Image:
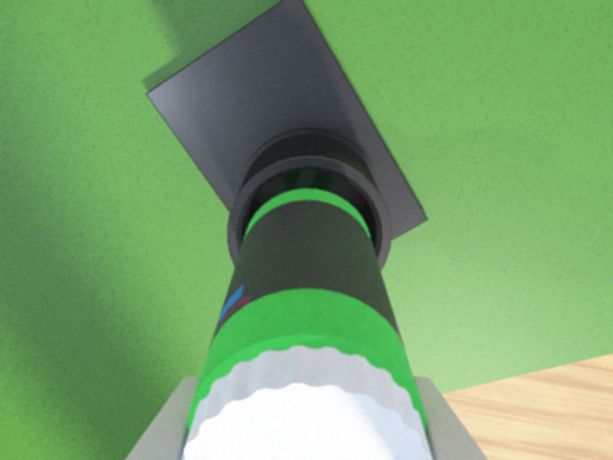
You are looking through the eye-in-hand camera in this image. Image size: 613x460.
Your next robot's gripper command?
Move the gripped workpiece 2.4 mm towards the camera. Then slide it straight in.
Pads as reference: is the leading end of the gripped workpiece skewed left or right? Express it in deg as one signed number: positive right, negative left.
0.1
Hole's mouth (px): [309, 238]
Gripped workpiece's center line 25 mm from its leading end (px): [307, 274]
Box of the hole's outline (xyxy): [241, 171, 376, 298]
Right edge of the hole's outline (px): [377, 237]
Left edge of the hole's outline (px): [241, 238]
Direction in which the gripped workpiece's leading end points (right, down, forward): [0.00, -0.34, 0.94]
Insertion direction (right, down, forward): [0.00, -0.34, 0.94]
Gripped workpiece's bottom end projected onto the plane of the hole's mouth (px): [307, 243]
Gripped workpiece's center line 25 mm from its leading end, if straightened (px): [307, 274]
